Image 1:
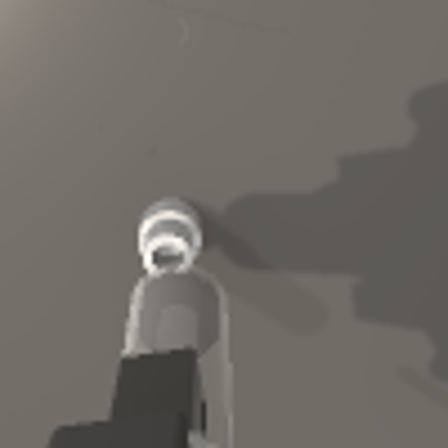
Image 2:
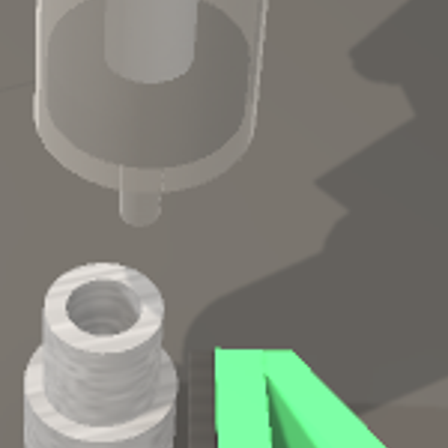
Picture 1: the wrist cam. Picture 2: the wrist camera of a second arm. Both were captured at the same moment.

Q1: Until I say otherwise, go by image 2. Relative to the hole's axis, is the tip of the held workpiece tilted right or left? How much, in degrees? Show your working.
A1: Tip at [139, 212]
20 mm back along its center line: [147, 68]
If it were straight, that would be at [146, 67]
The difference has a component of 1.1 px right
At about 10.23 px/mm, that's 1.1 / 10.23 = 0.1 mm
Its rear end leans asin(0.1 / 20) = 0° that way
So: 0°

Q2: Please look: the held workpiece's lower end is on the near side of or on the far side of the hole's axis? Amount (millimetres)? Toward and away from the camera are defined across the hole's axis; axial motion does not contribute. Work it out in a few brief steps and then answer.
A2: Image 2: tip at [139, 212], hole at [104, 307]
Image 1: tip at [180, 281], hole at [167, 258]
Let g be the gap along the axis, d the offset away from image 2's camera, and s the offset to the right in image 2
s ≈ 3.3 mm
In image 2 it looks 9.8 mm out along the axis: 0.67 g + 0.74 d - 0.01 s = 9.8
In image 1 it looks 5.2 mm out along the axis: 0.39 g - 0.81 d + 0.44 s = 5.2
Solving: g = 12.9 mm, d = 1.6 mm
So: Far side, 1.6 mm

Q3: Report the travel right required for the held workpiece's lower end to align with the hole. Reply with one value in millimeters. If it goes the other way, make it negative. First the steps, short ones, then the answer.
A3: Tip at [139, 212], hole at [104, 307]
Gap along the axis ≈ 12.8 mm
Pushed straight in, it lands at [135, 297]
Its miss has a component of 30.7 px right
Scale that way ≈ 9.4 px/mm
Offset = 30.7 / 9.4 = 3.3 mm
So: -3.3
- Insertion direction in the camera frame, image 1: [0.01, -0.38, 0.92]
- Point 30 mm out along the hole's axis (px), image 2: [112, 98]
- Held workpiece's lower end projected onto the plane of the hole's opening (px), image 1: [181, 260]
